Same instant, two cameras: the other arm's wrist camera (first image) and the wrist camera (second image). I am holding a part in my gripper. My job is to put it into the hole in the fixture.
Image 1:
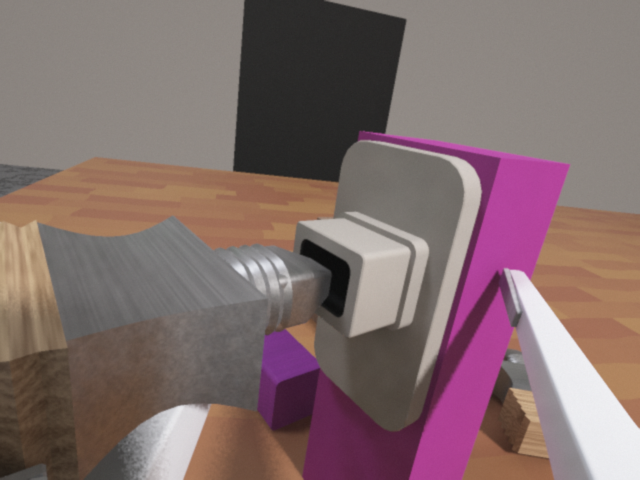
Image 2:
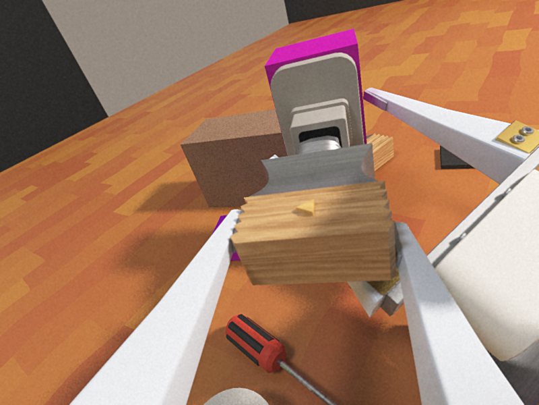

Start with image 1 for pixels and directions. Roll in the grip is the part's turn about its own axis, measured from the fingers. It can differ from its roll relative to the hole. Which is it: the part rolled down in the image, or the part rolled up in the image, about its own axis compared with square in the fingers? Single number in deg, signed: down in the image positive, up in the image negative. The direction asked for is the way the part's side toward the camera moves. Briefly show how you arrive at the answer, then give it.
Across its tip, its midline runs from (316, 289) to (319, 264)
Square in the fingers, that would run from (314, 287) to (321, 265)
So it's rolled about 13° up in the image
Answer: -13

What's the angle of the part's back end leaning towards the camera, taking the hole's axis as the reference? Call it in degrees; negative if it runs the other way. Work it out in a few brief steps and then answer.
Tip at (318, 276)
50 mm back along its center line: (137, 311)
If it were straight, that would be at (137, 310)
The difference has a component of 0.2 px farther from the camera
At about 1.02 px/mm, that's 0.2 / 1.02 = 0.2 mm
Its back end leans asin(0.2 / 50) = 0° that way
Answer: 0
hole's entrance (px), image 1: (321, 276)
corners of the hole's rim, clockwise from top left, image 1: (302, 238), (350, 265), (341, 318), (296, 285)
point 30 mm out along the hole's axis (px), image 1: (227, 293)
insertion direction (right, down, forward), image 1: [0.78, -0.09, 0.62]
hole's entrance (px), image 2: (320, 142)
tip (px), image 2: (320, 143)
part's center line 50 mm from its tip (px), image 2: (317, 193)
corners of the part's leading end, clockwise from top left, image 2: (309, 138), (329, 135), (331, 148), (312, 151)
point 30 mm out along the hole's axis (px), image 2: (318, 169)
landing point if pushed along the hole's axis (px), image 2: (320, 142)
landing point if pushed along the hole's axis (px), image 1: (321, 276)
